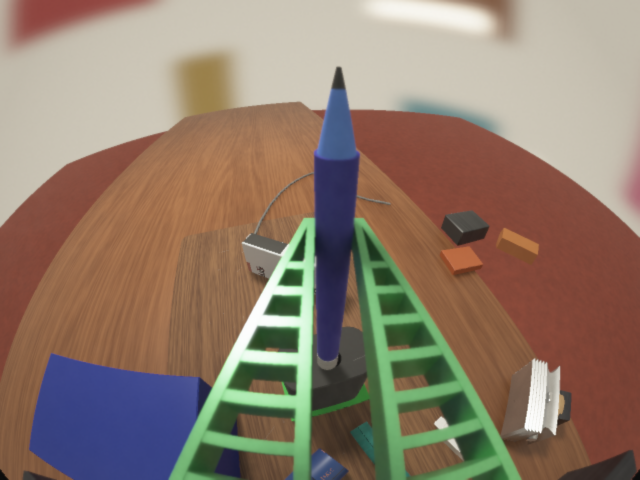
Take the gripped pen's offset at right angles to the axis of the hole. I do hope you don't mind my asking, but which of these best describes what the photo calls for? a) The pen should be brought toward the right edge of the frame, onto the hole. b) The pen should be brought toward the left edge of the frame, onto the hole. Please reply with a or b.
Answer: a
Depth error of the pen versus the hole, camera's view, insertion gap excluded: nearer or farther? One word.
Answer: nearer
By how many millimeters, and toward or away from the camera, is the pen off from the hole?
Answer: 3.0 mm toward the camera.
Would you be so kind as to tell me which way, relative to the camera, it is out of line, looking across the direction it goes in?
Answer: Toward the camera
